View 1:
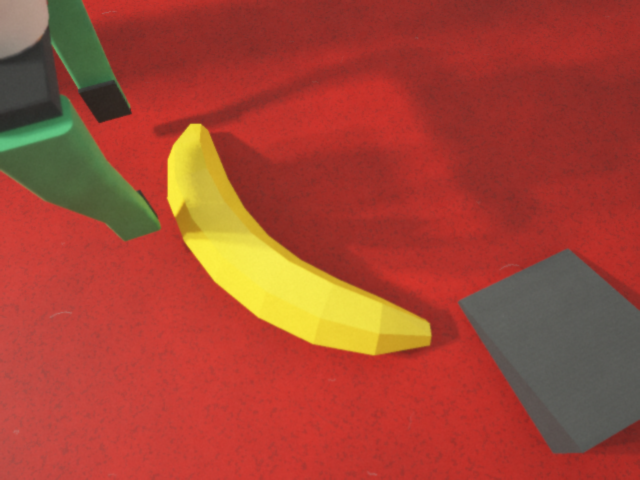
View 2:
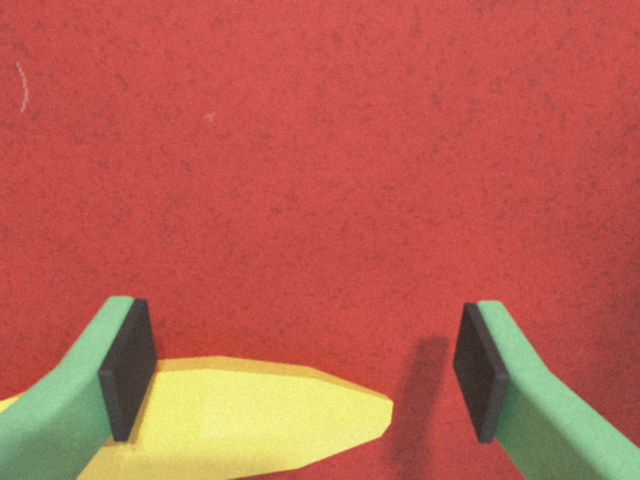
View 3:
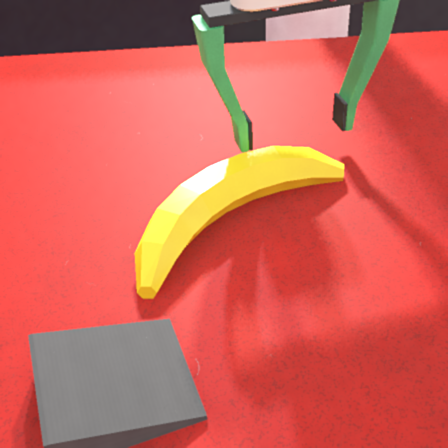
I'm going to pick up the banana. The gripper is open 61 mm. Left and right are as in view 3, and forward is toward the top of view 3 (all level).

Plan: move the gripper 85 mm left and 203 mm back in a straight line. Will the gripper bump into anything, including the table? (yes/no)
yes
